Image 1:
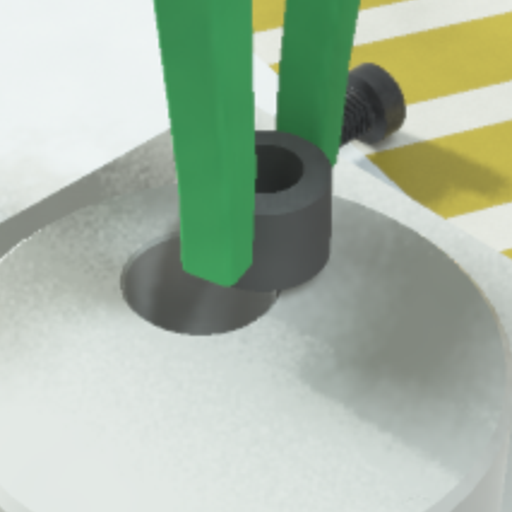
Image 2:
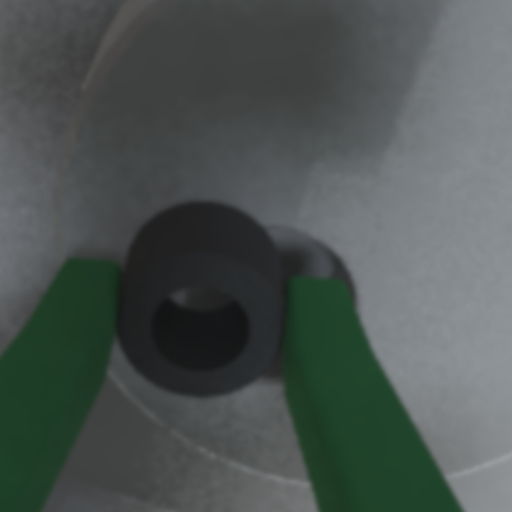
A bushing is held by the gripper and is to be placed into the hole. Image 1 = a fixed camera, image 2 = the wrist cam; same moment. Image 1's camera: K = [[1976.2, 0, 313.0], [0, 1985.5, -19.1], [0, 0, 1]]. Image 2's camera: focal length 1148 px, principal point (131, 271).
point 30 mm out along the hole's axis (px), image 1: (202, 128)
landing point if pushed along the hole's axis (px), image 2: (202, 265)
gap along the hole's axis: 0.2 cm
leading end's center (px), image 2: (202, 271)
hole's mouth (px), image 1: (201, 280)
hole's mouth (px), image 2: (270, 308)
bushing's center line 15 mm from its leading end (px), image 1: (264, 174)
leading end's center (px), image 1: (264, 247)
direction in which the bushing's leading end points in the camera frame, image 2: [0.07, -0.47, 0.88]

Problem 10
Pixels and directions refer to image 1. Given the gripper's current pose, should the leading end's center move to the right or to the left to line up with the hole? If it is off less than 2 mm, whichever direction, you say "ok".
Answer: left

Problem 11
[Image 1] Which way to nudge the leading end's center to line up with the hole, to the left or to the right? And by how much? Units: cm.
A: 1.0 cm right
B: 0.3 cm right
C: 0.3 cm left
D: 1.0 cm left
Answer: D
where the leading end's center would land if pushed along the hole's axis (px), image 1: (263, 256)

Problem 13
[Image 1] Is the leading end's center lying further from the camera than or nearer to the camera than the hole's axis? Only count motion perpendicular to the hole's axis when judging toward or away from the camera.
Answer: further

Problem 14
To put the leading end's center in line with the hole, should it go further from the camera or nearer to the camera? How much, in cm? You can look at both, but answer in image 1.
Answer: nearer, 0.6 cm
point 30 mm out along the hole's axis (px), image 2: (275, 427)
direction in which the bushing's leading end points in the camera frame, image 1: [-0.02, 0.85, 0.53]
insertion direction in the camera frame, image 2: [0.08, -0.45, 0.89]

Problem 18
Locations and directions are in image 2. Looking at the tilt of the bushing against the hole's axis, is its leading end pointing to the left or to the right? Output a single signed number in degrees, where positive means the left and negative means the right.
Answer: 1
